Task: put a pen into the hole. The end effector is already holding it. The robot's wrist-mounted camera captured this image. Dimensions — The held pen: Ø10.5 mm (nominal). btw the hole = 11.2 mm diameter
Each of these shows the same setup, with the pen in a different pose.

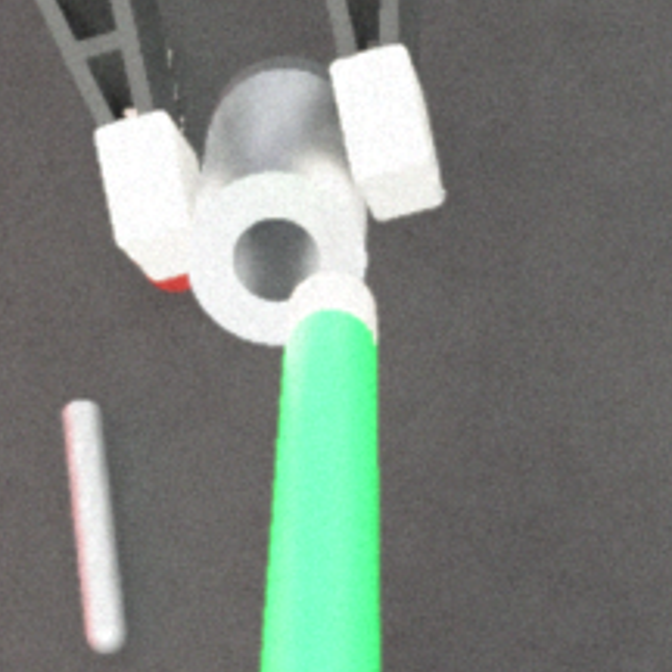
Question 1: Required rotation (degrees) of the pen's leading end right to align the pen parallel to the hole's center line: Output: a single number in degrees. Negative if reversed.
0

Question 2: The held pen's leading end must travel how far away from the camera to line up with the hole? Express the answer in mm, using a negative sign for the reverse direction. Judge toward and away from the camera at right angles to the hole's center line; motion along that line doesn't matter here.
-1

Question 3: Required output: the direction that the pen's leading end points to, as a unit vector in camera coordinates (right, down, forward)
[0.02, -0.58, 0.82]

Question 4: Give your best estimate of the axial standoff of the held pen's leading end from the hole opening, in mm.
12 mm

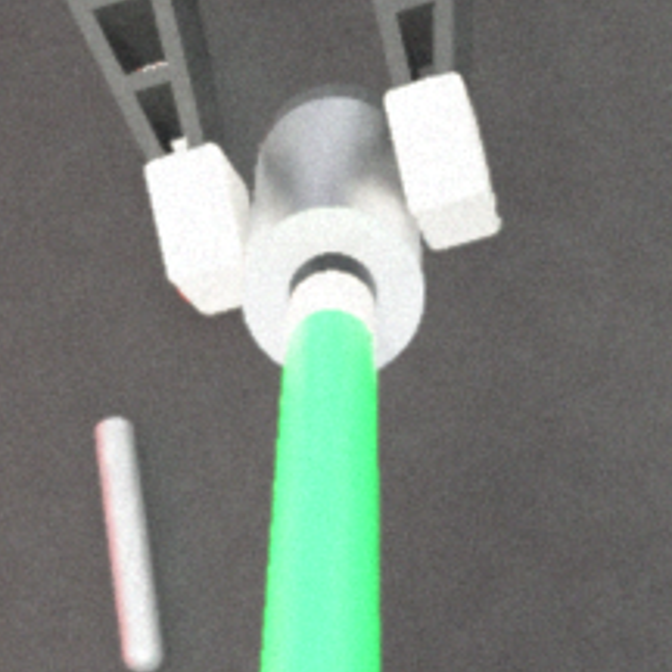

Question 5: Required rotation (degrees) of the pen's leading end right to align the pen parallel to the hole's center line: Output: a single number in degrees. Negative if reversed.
0

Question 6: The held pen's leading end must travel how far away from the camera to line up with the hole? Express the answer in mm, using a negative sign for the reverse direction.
0

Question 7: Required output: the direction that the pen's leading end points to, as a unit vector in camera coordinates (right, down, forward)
[0.02, -0.58, 0.82]

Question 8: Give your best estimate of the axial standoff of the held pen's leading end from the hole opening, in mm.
5 mm
